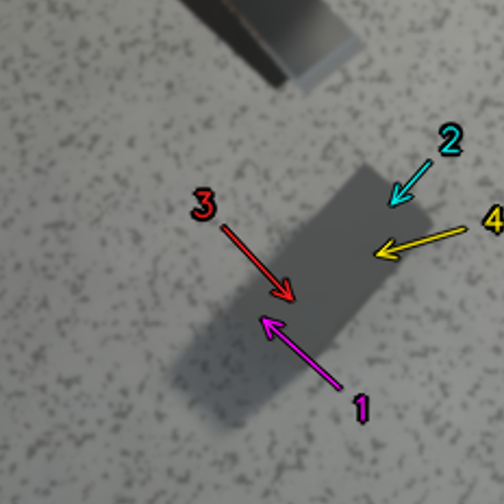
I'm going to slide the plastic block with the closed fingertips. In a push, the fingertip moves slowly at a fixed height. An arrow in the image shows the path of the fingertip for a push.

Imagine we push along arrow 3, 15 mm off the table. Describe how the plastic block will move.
It slides, and turns counterclockwise by about 25° (seen from above).
